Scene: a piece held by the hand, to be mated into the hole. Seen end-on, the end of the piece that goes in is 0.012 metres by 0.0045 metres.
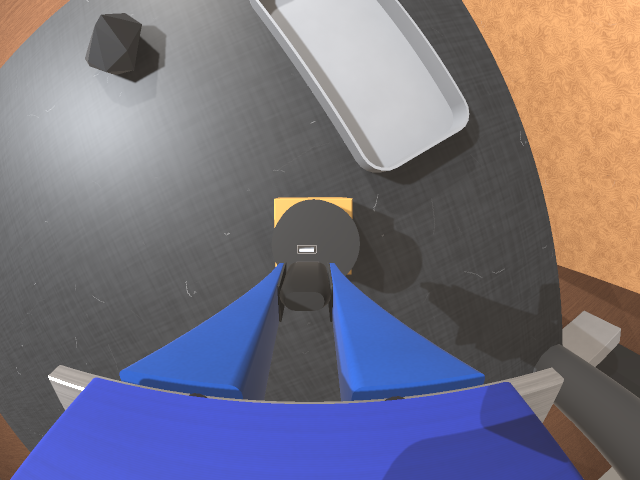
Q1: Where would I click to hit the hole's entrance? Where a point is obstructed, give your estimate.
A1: [306, 249]
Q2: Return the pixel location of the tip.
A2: [307, 265]
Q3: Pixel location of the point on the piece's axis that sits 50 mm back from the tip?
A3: [304, 298]
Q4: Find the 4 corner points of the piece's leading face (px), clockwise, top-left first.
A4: [296, 261], [319, 261], [319, 269], [296, 270]
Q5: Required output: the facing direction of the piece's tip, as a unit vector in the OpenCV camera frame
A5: [-0.02, -0.15, 0.99]
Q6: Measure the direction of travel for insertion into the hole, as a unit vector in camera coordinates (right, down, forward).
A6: [-0.07, -0.16, 0.98]
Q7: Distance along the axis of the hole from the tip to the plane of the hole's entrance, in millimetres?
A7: Unclear when looking along the axis: roughly 27 to 47 mm. A look from the side would settle it.
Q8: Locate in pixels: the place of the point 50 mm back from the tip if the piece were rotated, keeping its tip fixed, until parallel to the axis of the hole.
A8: [312, 299]
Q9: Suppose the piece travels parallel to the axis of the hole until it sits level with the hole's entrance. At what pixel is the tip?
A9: [305, 250]
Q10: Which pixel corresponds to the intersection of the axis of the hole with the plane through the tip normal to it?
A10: [309, 264]
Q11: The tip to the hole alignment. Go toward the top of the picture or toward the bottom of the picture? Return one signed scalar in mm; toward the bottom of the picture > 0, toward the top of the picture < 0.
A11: -0.7
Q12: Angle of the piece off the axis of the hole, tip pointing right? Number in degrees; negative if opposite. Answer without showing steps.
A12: 3.0
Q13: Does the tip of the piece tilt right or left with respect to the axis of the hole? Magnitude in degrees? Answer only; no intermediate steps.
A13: right, 3.0 degrees
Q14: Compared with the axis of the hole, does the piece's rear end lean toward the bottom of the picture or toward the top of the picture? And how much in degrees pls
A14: up, 0.5 degrees
